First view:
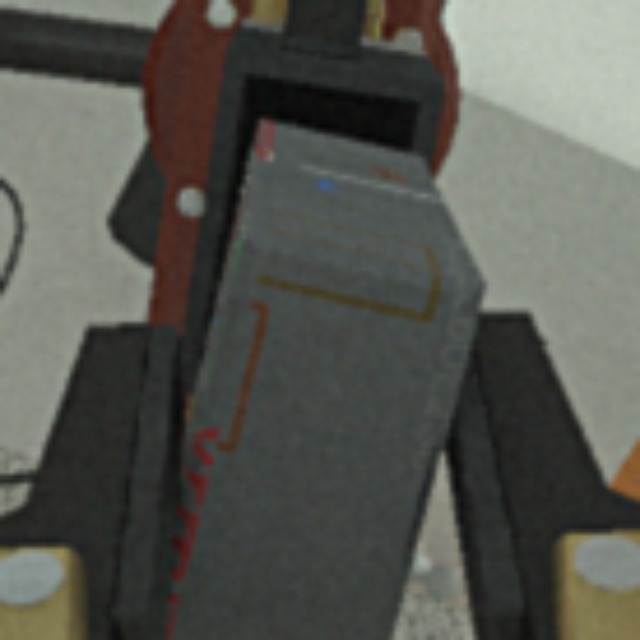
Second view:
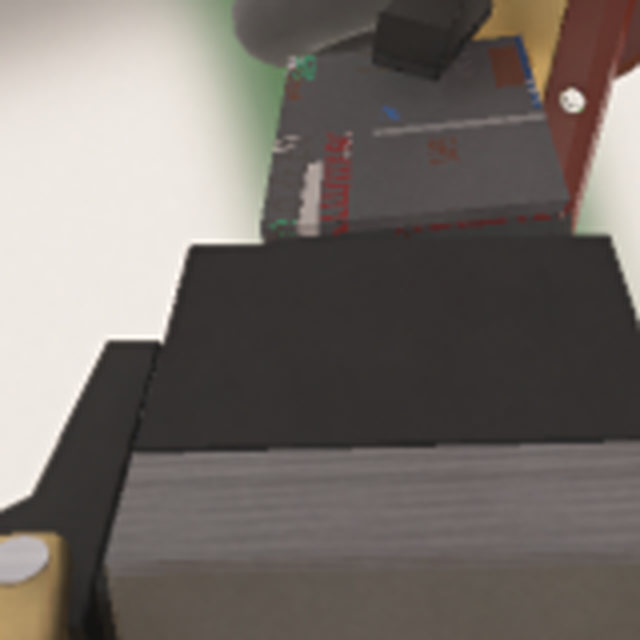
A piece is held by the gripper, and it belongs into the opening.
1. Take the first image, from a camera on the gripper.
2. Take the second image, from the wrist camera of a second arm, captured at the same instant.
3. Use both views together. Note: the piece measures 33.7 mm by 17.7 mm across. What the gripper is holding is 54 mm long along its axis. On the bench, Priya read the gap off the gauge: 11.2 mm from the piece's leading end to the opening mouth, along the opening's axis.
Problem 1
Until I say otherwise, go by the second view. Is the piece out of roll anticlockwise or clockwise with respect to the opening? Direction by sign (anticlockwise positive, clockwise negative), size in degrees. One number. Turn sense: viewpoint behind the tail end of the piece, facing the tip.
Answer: -4
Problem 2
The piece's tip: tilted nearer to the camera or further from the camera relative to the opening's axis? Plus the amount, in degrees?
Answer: 1° nearer
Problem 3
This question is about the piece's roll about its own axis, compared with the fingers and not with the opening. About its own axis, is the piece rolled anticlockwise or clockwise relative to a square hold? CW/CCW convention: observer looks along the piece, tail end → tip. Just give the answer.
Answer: clockwise
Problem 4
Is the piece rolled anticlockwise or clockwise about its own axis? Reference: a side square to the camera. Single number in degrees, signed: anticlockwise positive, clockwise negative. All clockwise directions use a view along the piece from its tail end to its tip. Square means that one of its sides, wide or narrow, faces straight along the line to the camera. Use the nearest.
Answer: -2
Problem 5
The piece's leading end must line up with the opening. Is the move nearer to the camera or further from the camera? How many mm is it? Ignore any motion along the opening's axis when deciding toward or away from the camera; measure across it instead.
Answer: 0 mm
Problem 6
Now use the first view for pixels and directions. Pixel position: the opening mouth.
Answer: (307, 239)
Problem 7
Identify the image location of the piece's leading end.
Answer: (304, 285)
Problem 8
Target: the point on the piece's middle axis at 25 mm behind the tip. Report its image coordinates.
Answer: (306, 356)
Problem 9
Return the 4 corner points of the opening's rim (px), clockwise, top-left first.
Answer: (244, 73), (420, 101), (367, 401), (197, 373)
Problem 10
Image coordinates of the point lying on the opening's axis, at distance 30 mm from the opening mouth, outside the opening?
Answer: (305, 311)
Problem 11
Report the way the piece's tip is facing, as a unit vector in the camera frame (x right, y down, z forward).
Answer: [0.03, -0.14, 0.99]
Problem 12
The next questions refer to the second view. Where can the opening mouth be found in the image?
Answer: (401, 346)
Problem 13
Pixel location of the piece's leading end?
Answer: (421, 288)
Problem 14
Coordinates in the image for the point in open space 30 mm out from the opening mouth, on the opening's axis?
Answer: (397, 207)
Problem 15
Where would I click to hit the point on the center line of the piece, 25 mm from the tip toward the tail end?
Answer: (415, 187)
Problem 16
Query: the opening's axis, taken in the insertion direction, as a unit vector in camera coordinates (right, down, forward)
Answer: [-0.01, 0.44, -0.90]
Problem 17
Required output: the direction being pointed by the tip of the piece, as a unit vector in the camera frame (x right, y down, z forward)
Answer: [-0.01, 0.43, -0.90]
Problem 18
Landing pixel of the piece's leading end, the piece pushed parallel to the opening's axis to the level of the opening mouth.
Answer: (425, 347)
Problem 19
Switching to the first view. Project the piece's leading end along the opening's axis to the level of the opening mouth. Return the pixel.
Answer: (304, 260)
